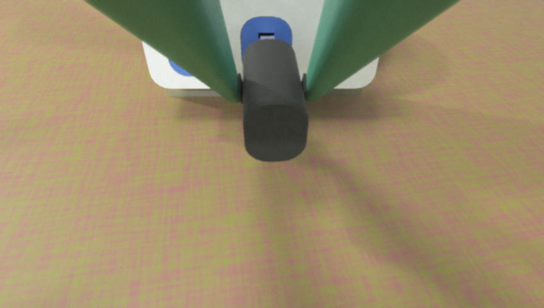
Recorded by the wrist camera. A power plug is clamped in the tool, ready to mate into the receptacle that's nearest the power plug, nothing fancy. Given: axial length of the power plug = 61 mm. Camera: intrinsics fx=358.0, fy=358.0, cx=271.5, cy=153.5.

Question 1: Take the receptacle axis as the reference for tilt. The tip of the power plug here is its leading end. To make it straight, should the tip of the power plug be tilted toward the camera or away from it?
The tip should be tilted 5° away from the camera.
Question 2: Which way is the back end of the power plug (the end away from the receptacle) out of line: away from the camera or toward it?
Away from the camera
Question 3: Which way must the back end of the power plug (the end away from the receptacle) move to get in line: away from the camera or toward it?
Toward it
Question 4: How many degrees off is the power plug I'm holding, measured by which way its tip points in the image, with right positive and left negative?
-4°
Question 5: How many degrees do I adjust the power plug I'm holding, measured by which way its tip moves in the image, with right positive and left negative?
4°
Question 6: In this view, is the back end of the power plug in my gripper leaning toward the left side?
No
